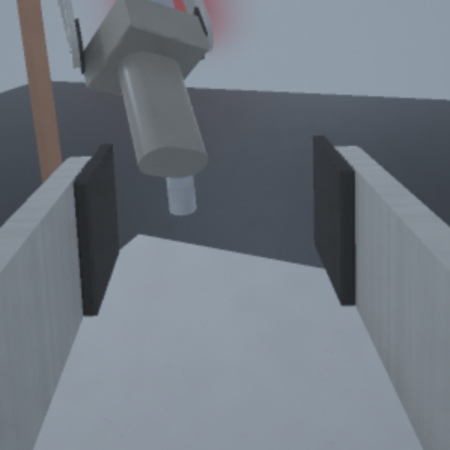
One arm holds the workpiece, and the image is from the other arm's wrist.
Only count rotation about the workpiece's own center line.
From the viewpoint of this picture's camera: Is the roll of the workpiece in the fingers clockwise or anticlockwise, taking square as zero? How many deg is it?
29° clockwise
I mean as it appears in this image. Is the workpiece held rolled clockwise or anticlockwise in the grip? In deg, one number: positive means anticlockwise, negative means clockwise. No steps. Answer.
-29
